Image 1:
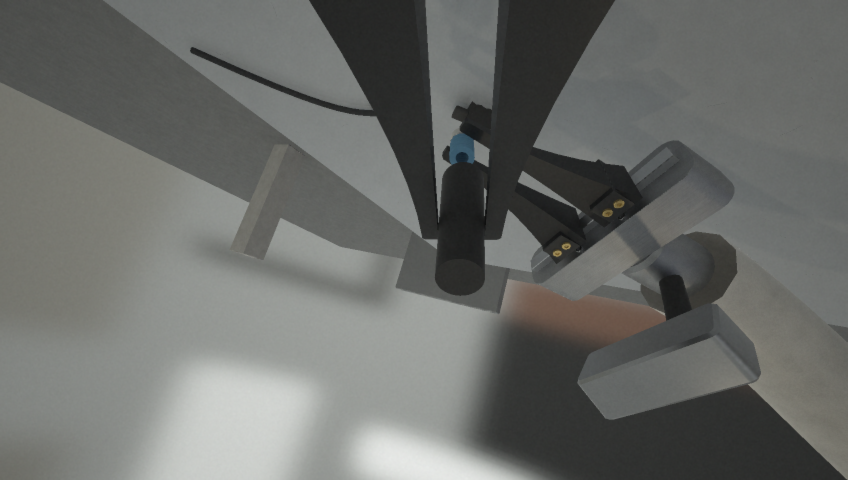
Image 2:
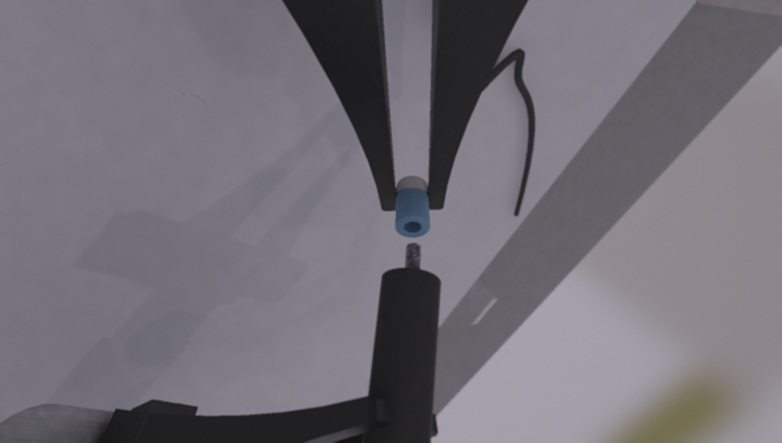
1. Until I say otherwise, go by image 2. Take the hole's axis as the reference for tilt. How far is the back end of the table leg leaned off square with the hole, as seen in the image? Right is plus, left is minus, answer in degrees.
-5°
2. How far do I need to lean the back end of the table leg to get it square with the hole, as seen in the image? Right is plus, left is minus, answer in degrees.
5°
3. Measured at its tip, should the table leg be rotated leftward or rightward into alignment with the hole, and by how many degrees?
Leftward, 5°
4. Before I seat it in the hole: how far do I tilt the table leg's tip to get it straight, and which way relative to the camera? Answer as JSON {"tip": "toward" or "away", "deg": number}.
{"tip": "away", "deg": 5}
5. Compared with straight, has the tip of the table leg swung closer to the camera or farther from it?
closer
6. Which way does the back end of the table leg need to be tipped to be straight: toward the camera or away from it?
The back end needs to be tipped toward the camera.
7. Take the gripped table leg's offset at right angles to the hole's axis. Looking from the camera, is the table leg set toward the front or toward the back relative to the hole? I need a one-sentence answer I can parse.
It is set toward the front.
